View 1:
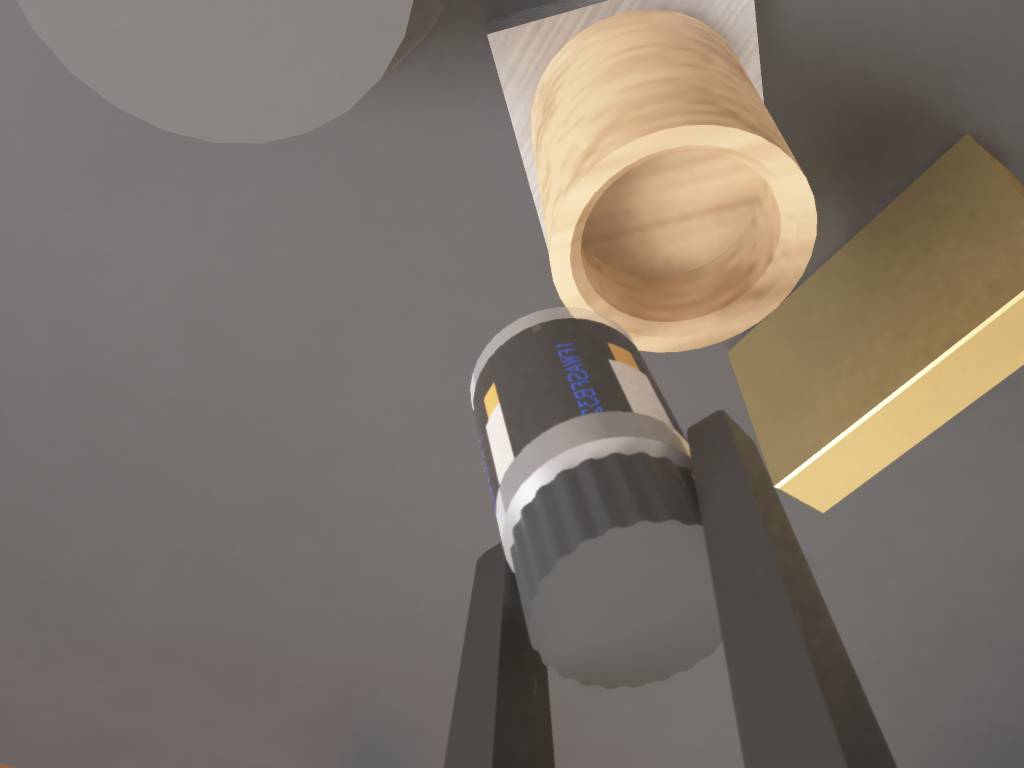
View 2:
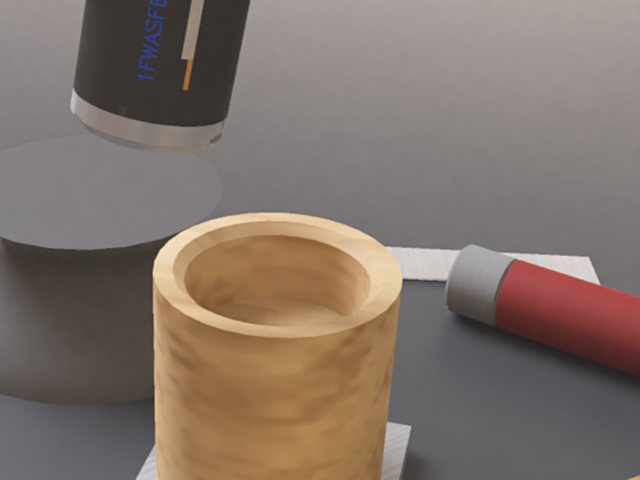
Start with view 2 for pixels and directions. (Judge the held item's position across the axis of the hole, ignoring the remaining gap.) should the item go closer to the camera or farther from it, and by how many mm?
closer to the camera, 6.0 mm

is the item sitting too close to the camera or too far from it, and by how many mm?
too far from the camera, 6.0 mm

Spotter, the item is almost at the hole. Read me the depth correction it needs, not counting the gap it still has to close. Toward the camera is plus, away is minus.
+6.0 mm

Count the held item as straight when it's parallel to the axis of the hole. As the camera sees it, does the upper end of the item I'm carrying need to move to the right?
No

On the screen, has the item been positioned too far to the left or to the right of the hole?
It has been positioned too far to the left.

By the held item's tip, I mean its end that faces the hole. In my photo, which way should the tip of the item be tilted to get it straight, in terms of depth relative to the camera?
Away from the camera

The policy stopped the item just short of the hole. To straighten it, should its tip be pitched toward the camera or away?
Its tip should be pitched away from the camera.
